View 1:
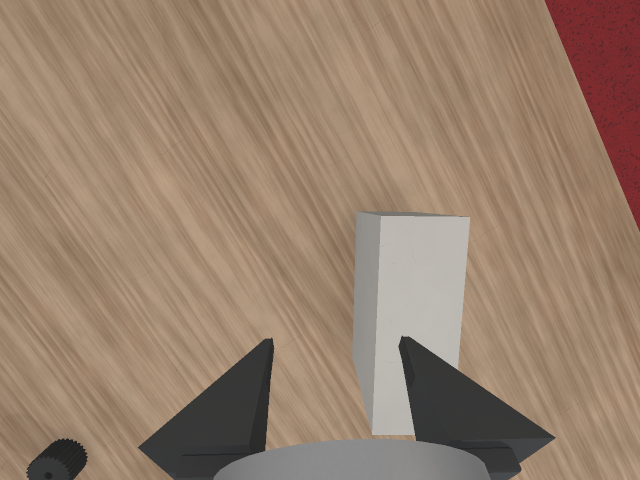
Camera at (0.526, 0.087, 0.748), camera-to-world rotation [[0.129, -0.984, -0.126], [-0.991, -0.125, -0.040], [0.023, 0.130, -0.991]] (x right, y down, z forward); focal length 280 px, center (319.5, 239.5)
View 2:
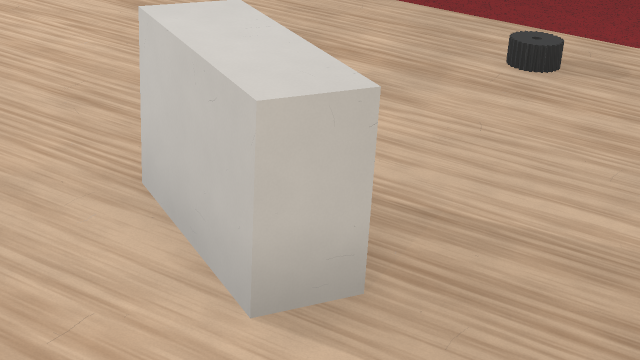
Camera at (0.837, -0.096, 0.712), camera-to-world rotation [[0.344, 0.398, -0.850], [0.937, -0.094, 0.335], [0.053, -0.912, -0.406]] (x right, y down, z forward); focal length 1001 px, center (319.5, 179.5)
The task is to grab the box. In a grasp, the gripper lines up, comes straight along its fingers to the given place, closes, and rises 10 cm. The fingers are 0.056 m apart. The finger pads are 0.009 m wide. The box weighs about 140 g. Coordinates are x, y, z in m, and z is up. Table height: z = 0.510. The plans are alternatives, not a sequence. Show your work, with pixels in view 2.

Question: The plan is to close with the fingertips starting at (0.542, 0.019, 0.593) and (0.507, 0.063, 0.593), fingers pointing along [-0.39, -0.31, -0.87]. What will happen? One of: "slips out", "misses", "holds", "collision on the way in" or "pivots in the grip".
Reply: Open fingertips: (318, 119) and (395, 79)
Their height above the table: 0.083 m
Way in: clear.
The fingers overlap it by 0.004 m from their tips.
They meet a corner or a slope.
That's too steep for friction to hold.
Answer: slips out

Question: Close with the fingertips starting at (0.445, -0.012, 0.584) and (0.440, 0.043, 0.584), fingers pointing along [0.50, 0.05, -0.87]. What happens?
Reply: Open fingertips: (165, 64) and (289, 53)
Their height above the table: 0.074 m
Way in: clear.
The fingers overlap it by 0.017 m from their tips.
Width at the pads: 0.048 m
Once gripped, the pads press on it head-on.
Weight: about 140 g
Center of mass: (244, 141)
The pads can hold that.
Answer: It's held firmly, and lifts cleanly.

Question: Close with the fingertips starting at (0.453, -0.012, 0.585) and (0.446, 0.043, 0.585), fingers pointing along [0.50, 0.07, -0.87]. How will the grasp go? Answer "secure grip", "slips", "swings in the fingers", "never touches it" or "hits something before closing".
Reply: Open fingertips: (170, 67) and (293, 54)
Their height above the table: 0.075 m
Way in: clear.
The fingers overlap it by 0.015 m from their tips.
Width at the pads: 0.048 m
Once gripped, the pads press on it head-on.
Weight: about 140 g
Center of mass: (244, 141)
The pads can hold that.
Answer: secure grip
